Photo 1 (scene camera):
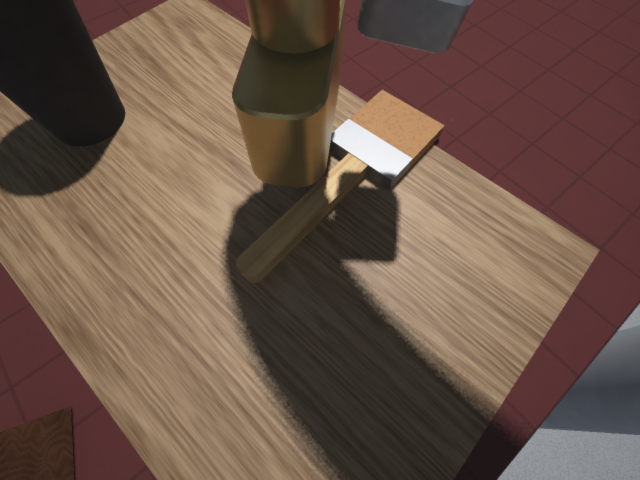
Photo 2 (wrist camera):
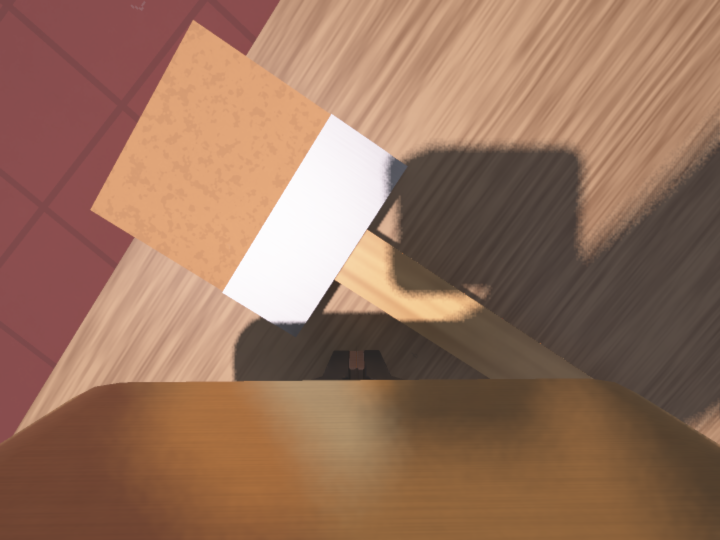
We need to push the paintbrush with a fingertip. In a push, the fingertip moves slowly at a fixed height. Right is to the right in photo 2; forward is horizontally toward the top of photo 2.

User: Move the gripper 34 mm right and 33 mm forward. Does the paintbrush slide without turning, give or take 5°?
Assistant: No.

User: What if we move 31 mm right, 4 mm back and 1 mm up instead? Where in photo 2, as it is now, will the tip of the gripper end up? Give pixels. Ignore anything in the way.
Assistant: [448, 385]

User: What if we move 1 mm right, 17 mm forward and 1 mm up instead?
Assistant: [360, 327]

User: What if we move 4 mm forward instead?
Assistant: [356, 361]
